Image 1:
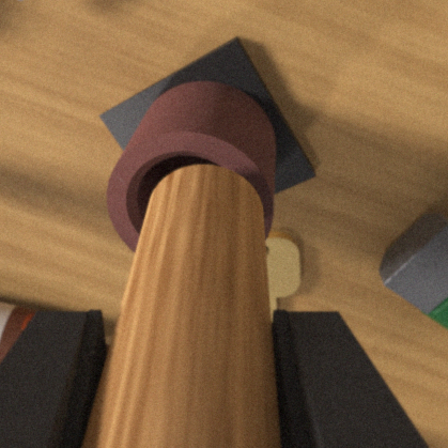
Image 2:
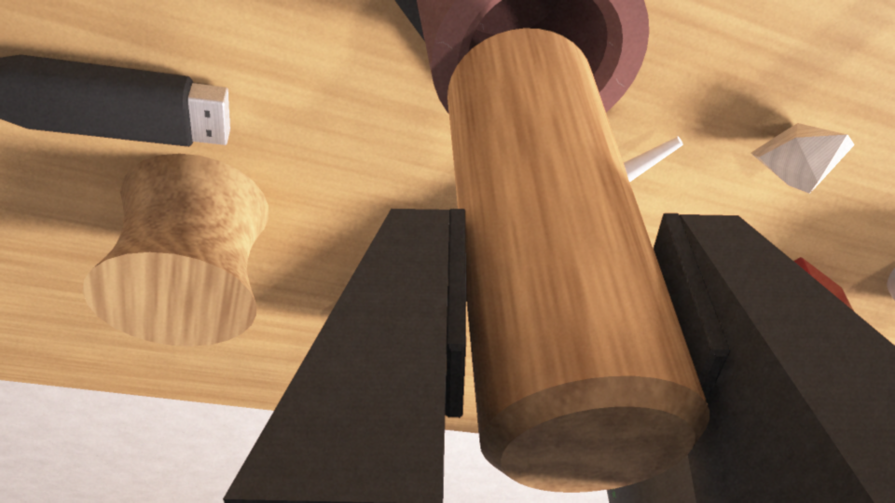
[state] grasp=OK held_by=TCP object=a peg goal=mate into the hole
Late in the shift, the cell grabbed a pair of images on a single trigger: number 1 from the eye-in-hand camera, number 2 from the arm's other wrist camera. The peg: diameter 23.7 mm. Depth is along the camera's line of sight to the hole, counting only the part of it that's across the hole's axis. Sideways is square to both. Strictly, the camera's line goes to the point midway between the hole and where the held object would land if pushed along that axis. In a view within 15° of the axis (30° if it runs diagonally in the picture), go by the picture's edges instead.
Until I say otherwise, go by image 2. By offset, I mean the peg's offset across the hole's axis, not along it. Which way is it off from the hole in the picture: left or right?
Left
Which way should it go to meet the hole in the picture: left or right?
Right
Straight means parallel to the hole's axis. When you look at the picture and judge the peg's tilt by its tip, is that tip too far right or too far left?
The tip is too far right.
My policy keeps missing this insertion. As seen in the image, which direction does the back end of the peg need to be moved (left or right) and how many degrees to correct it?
Right, 4 degrees
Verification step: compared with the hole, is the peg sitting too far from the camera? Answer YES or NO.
YES
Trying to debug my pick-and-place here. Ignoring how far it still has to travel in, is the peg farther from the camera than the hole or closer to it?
Farther
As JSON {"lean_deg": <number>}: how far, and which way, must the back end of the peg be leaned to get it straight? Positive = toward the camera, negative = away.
{"lean_deg": -2}
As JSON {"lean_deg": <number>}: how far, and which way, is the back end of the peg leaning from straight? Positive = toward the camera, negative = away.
{"lean_deg": 2}
